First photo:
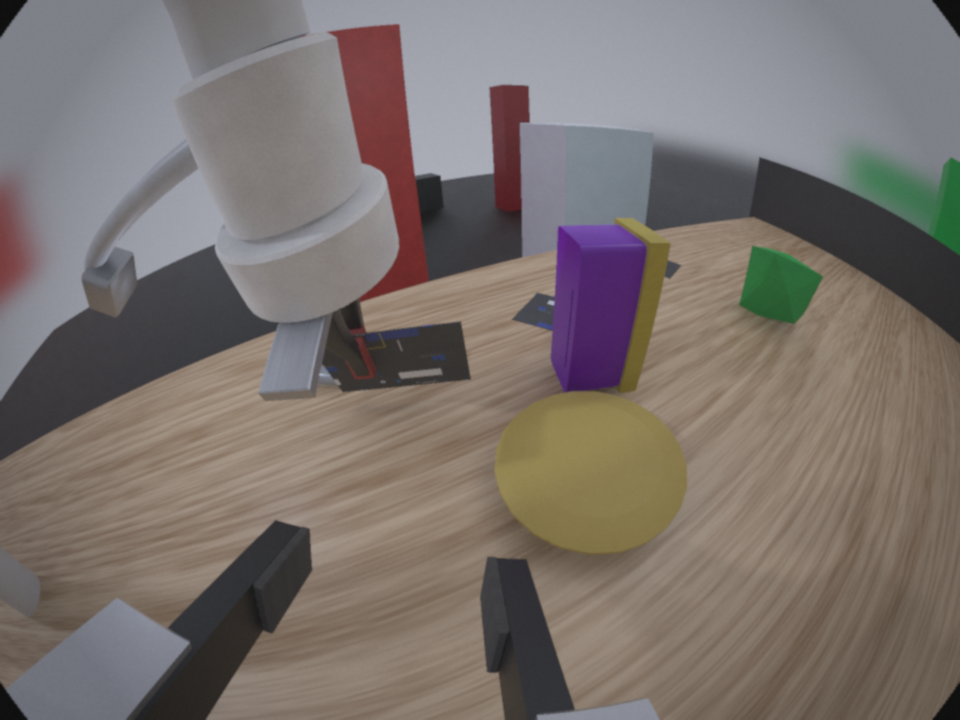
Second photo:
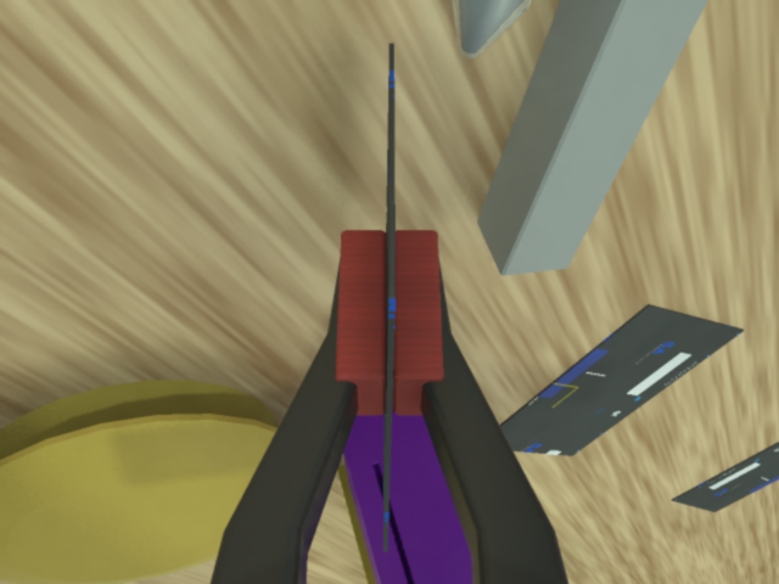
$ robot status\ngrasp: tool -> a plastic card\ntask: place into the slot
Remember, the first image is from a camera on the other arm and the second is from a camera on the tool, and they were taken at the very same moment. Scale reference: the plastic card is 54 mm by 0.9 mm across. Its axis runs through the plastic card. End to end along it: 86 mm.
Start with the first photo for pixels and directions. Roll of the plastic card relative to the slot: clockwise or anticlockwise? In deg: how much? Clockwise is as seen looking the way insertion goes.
Clockwise, 16 degrees
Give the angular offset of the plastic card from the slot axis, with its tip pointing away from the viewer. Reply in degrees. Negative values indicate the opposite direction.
-4
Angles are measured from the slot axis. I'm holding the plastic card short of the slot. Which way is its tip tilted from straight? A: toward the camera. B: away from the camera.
A
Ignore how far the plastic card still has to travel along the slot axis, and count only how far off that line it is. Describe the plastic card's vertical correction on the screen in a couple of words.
Move it up
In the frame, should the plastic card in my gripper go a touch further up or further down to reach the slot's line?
up
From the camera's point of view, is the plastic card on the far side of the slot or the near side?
The far side
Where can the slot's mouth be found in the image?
(568, 332)
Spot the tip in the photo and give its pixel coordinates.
(466, 353)
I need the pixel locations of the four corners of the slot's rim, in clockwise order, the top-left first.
(572, 290), (573, 292), (565, 368), (564, 367)
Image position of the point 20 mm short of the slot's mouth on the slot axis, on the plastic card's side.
(535, 336)
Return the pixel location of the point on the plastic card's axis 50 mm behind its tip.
(381, 362)
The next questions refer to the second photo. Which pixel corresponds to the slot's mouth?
(401, 551)
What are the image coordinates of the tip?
(385, 436)
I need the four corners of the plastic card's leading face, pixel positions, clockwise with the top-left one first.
(384, 342), (387, 342), (387, 545), (383, 545)
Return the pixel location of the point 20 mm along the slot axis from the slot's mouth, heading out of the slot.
(399, 525)
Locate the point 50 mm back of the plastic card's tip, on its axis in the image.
(388, 301)
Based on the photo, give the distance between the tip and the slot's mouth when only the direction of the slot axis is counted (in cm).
5.97 cm
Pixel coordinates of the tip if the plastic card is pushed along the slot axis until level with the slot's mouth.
(394, 530)
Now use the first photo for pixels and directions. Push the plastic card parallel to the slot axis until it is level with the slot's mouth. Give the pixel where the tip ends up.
(568, 341)
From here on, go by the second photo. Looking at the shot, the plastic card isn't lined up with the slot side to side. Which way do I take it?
Right
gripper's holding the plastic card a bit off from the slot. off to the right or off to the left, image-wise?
to the left
